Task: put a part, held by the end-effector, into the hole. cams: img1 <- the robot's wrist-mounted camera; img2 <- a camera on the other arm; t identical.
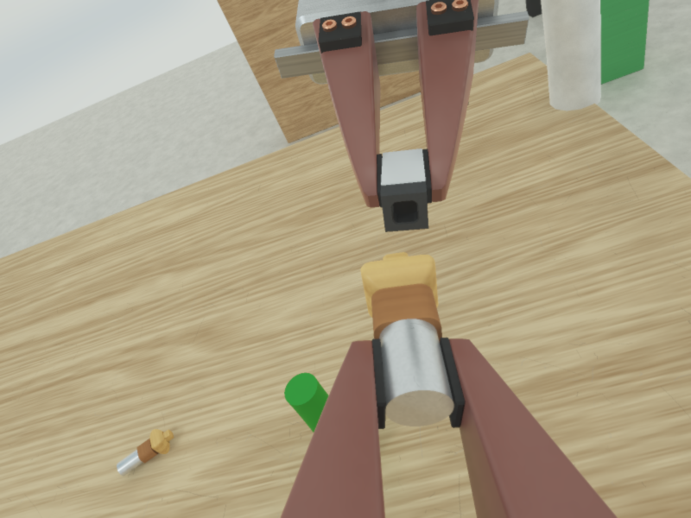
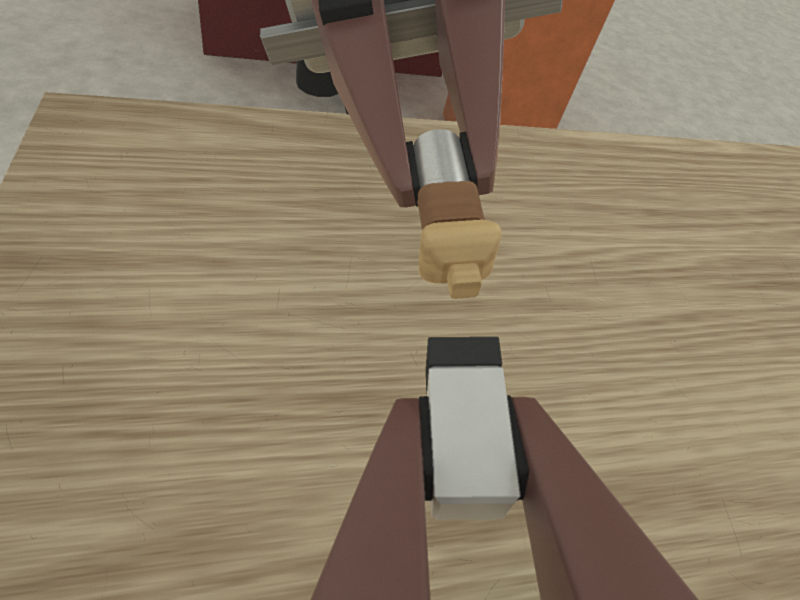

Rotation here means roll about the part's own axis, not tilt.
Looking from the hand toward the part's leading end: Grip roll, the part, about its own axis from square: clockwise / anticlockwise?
anticlockwise
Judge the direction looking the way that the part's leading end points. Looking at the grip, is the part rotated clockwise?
no
